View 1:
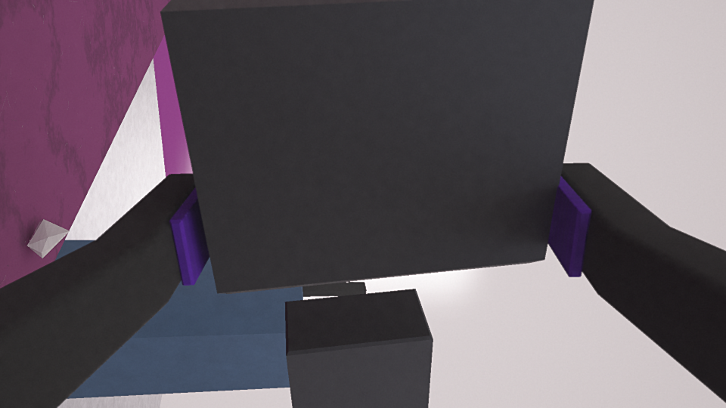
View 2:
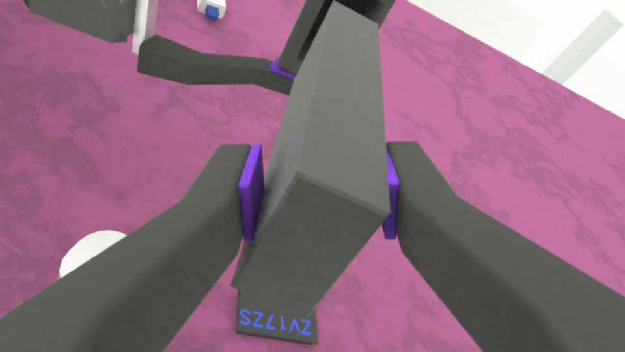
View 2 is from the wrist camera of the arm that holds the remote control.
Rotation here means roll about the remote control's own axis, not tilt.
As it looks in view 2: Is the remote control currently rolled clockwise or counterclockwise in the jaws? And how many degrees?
27 deg clockwise
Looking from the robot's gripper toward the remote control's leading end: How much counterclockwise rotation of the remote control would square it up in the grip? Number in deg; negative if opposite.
27
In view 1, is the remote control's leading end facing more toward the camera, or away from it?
toward
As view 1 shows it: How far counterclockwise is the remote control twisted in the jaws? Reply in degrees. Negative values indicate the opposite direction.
27
